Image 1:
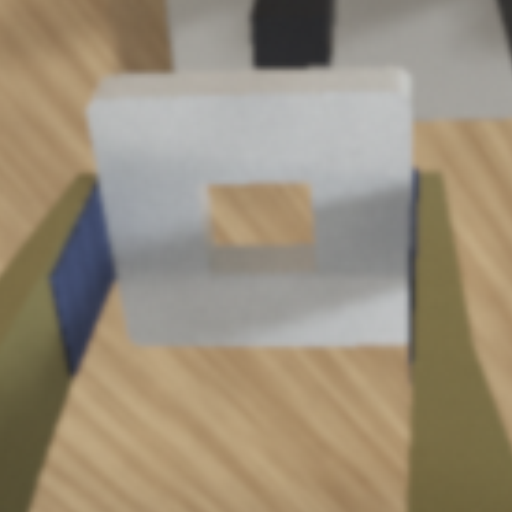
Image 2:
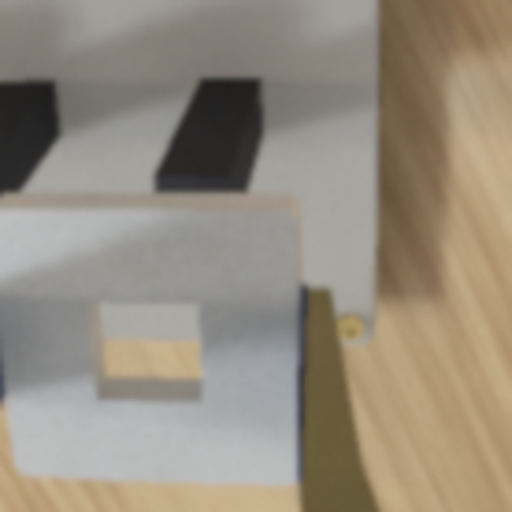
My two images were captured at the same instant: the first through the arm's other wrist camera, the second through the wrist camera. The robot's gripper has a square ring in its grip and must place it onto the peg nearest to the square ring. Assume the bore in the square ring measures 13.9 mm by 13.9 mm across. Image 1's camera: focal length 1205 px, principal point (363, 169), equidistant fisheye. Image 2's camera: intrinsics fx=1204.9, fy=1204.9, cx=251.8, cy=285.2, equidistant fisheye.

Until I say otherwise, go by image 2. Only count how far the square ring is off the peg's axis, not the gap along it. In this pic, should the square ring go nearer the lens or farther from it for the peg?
Farther
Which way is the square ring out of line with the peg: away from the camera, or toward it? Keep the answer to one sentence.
It is out of line toward the camera.
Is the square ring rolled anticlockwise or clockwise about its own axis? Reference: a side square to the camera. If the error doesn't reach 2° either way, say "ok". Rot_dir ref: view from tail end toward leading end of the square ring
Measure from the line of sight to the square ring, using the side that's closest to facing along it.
Anticlockwise
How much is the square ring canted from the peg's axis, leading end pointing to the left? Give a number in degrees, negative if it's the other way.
0
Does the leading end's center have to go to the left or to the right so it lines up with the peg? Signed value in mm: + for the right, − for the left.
-0.6
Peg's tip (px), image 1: (290, 52)
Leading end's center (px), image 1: (262, 201)
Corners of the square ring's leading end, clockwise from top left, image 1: (96, 74), (409, 65), (413, 313), (137, 316)
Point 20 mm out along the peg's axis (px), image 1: (283, 108)
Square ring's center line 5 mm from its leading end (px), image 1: (259, 222)
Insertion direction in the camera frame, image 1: [0.00, -0.49, 0.87]
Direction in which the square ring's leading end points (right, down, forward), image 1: [0.02, -0.53, 0.85]
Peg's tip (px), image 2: (192, 212)
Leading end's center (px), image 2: (154, 330)
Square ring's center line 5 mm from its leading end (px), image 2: (147, 348)
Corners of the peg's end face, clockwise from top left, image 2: (152, 176), (229, 177), (232, 247), (157, 246)
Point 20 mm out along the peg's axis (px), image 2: (172, 267)
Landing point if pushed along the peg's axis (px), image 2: (201, 201)
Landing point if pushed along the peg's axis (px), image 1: (282, 63)
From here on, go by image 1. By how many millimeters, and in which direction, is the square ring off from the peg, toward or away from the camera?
2.3 mm away from the camera
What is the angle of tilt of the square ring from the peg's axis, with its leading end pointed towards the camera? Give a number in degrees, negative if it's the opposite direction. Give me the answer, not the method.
3
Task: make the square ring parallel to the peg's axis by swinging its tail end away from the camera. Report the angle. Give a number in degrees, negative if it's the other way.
-3
